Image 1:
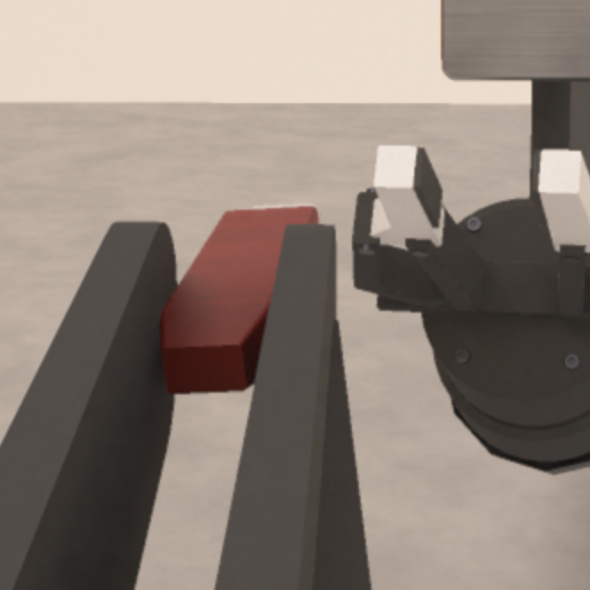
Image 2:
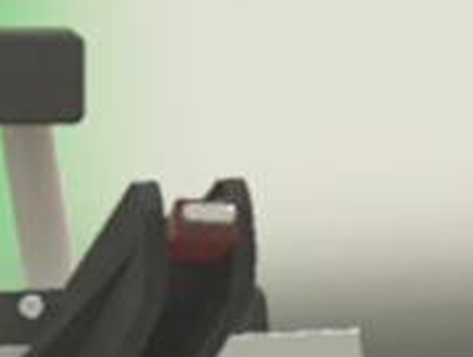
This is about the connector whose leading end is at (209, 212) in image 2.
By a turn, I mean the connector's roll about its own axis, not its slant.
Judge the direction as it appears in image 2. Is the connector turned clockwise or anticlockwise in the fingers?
Clockwise
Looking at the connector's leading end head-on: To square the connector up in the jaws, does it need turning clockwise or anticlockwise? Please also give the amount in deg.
Anticlockwise, 6.0°
